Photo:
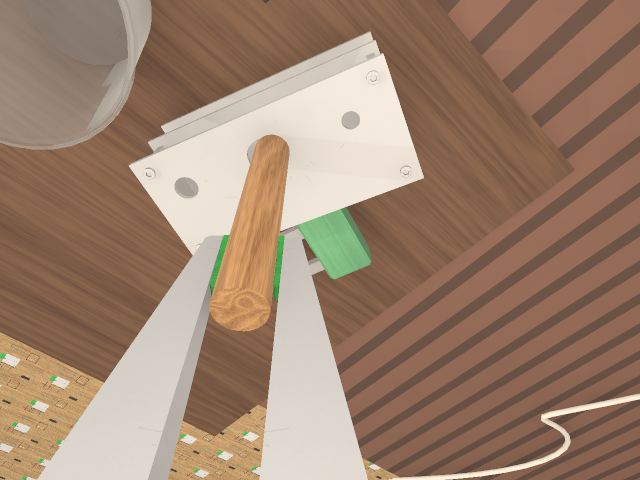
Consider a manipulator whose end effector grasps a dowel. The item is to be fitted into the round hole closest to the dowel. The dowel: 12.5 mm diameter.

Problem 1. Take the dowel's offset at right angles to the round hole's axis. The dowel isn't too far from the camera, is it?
No, it isn't.
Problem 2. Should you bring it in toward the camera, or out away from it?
Out away from it
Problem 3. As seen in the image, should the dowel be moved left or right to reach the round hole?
Left
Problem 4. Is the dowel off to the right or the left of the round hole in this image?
The right
